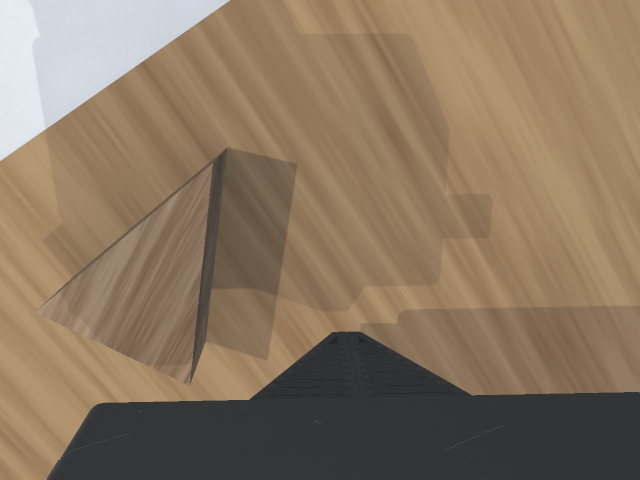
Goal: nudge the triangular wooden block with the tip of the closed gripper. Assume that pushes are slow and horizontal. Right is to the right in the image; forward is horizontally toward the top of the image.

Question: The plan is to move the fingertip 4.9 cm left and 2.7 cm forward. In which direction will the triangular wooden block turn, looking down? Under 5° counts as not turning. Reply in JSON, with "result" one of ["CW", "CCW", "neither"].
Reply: {"result": "CCW"}

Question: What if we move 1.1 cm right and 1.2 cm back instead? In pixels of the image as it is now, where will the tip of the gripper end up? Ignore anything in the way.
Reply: (380, 372)

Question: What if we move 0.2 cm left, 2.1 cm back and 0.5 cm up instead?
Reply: (339, 409)

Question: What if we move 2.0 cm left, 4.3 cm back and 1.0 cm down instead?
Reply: (282, 437)
